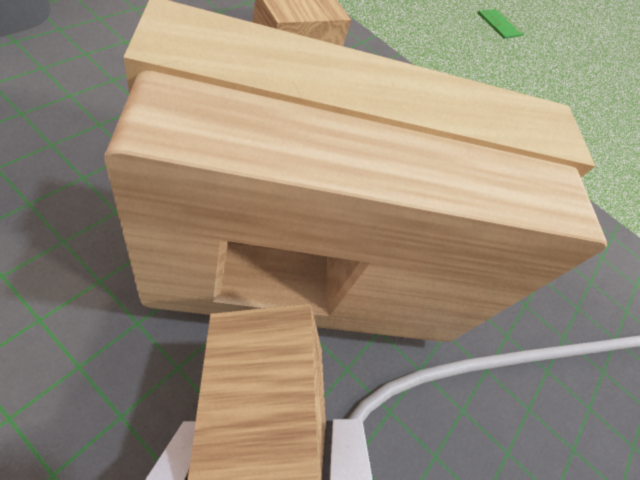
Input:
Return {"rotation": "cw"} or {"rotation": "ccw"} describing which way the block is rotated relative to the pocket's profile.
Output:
{"rotation": "ccw"}
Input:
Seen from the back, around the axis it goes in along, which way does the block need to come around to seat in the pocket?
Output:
Clockwise
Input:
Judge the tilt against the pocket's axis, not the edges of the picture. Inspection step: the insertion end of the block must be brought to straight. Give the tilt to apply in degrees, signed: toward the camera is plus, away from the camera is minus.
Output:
9°
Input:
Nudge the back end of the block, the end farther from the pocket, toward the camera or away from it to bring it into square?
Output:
Away from it
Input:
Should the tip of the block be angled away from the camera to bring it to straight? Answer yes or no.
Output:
no
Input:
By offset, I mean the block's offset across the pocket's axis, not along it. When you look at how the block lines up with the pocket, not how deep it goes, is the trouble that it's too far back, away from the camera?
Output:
Yes
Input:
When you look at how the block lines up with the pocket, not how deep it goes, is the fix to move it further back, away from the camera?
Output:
No
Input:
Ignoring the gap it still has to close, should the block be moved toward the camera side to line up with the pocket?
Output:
Yes
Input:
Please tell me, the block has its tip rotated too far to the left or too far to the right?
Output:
Too far to the left.
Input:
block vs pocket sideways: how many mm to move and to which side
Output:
3 mm, right
